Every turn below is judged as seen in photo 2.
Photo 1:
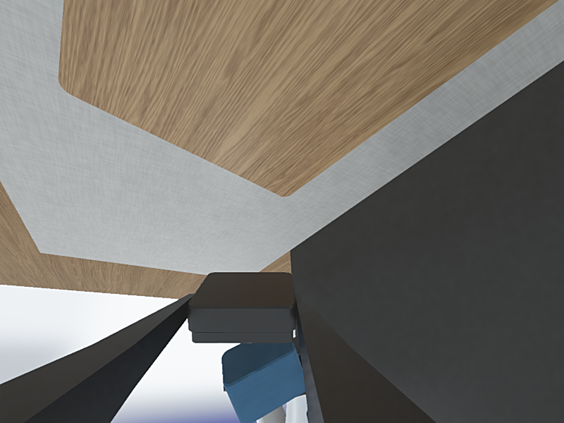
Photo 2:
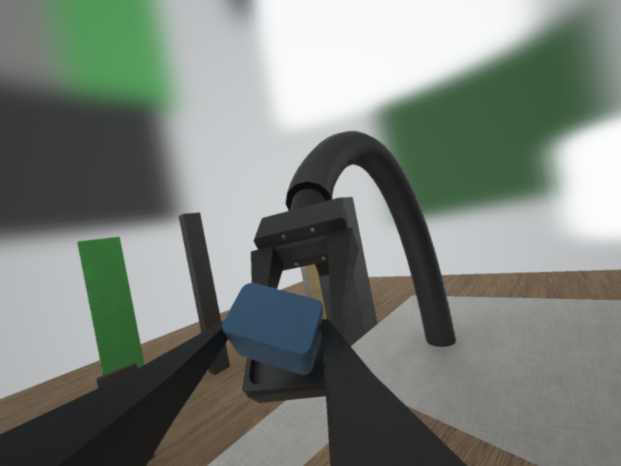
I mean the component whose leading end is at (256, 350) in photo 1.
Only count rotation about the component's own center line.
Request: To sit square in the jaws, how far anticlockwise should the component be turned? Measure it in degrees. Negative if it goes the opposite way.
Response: 16
